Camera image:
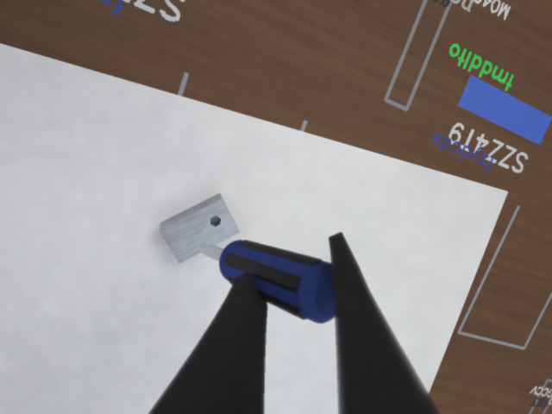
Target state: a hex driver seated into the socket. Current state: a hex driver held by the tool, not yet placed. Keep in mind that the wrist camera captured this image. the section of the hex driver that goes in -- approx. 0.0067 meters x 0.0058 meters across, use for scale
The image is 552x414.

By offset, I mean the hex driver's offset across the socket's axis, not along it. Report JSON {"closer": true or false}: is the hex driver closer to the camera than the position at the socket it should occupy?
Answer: {"closer": false}
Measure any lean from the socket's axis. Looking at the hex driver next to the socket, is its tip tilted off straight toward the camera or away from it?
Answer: Its tip is tilted off away from the camera.
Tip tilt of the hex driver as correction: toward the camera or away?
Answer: As correction, the tip should be tilted 6° toward the camera.
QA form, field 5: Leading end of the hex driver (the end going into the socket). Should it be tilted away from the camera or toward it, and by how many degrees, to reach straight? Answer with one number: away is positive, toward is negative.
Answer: -6°
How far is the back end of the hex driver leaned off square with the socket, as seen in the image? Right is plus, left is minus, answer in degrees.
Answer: 21°
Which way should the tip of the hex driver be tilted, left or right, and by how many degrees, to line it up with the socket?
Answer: Right, 21 degrees
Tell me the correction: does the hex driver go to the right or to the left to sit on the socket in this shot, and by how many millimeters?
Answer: To the right, 11 millimeters
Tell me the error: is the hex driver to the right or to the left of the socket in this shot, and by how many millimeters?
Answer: To the left, 11 millimeters
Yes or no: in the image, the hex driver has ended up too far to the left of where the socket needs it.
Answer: Yes
